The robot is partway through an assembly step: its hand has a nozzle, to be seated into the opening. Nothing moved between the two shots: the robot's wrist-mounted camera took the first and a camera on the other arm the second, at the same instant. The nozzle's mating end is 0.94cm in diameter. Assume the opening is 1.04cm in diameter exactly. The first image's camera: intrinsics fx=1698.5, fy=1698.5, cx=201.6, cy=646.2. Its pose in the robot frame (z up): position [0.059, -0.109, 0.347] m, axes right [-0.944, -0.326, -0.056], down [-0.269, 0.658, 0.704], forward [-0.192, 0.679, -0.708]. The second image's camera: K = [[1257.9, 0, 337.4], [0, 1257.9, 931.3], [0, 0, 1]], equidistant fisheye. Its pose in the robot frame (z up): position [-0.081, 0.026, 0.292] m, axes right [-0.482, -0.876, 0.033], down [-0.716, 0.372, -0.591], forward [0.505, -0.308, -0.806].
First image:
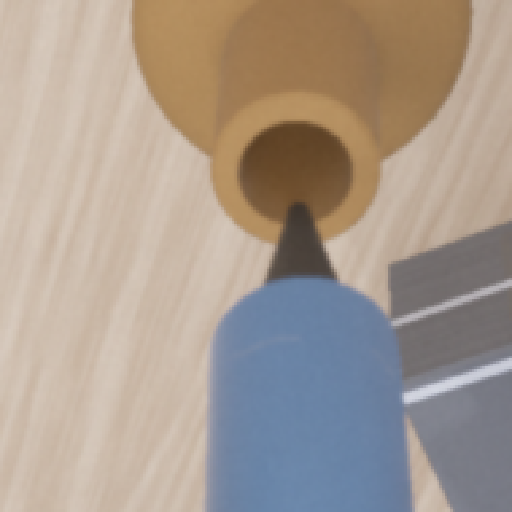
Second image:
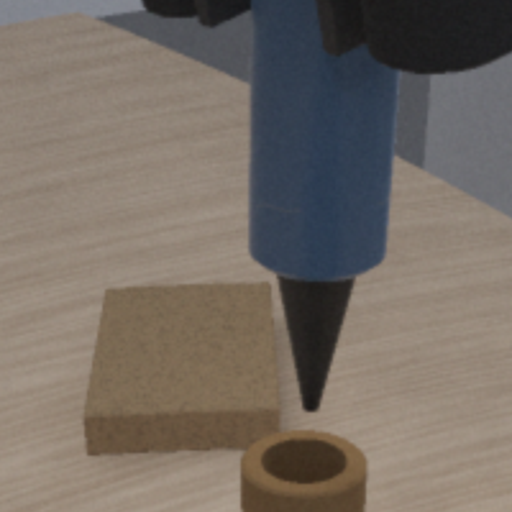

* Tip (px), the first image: (298, 211)
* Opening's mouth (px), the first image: (295, 174)
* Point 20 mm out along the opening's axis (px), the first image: (291, 299)
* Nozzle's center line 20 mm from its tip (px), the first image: (303, 350)
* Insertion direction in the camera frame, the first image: [0.06, -0.70, 0.71]
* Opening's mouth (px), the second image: (304, 460)
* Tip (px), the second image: (310, 408)
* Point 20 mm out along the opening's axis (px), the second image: (307, 312)
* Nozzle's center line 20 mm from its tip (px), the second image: (317, 256)
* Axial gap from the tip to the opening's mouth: 7 mm
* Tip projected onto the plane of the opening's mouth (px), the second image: (309, 459)
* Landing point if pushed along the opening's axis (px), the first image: (300, 168)
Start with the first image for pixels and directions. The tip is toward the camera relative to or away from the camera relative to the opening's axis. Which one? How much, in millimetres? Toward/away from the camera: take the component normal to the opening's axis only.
1 mm toward
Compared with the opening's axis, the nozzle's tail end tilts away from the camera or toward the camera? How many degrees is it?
1 deg away
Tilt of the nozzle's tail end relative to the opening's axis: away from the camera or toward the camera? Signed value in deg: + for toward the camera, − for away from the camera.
-1
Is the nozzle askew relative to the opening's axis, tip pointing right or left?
Left
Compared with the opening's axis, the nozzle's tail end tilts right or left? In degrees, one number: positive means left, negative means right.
-2
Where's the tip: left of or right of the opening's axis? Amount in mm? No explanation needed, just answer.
0 mm
